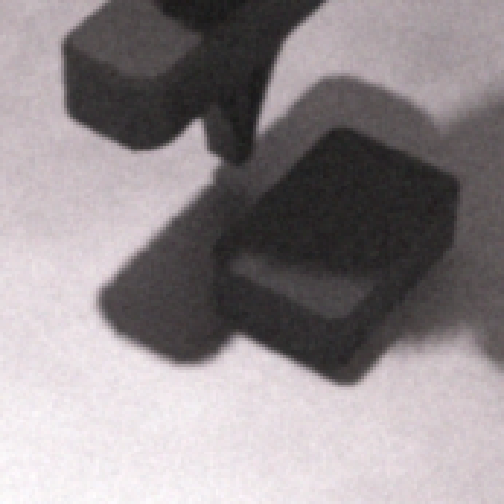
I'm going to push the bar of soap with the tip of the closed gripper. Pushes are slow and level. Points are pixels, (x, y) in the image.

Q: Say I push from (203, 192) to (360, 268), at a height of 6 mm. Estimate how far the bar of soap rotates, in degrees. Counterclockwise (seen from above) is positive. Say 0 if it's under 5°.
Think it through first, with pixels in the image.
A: In the image, it goes mostly right.
The center of mass is at (336, 244). Projected to the push's height, it's at (335, 256).
The push's line passes through the center of mass.
Pushing right, through the center of mass, slides it with almost no turn.
Answer: 0
